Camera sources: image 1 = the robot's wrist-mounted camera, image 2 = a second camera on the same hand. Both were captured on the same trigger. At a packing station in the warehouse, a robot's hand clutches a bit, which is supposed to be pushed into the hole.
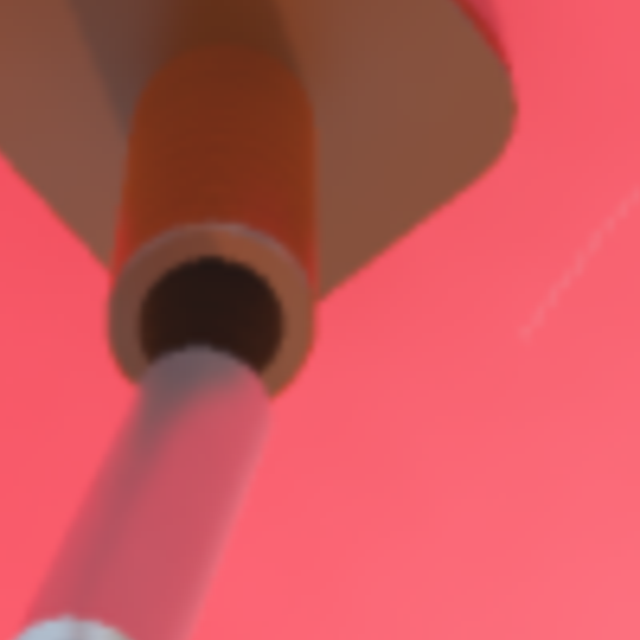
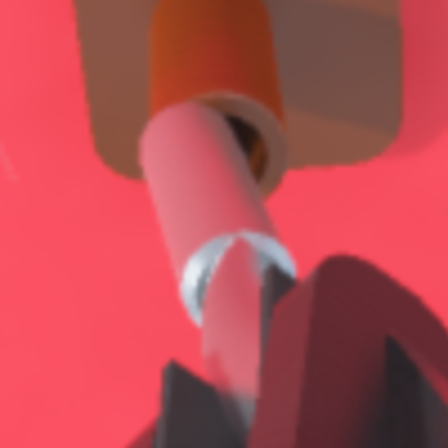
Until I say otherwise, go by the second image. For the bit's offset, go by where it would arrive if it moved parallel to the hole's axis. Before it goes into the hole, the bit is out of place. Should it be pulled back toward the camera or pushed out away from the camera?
Pushed out
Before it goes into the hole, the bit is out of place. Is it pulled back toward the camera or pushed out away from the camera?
Pulled back
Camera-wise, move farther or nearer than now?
Farther
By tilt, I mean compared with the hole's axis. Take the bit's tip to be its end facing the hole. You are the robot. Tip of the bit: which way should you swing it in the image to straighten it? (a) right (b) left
a
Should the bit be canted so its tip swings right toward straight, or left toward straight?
Right
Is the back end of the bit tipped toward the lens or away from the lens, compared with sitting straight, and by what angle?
Toward the lens, 7°
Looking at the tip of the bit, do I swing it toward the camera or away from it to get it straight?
Toward
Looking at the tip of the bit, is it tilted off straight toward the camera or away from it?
Away
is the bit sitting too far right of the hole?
no
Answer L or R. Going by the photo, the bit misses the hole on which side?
L
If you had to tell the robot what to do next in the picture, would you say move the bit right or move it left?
I'd say move it right.
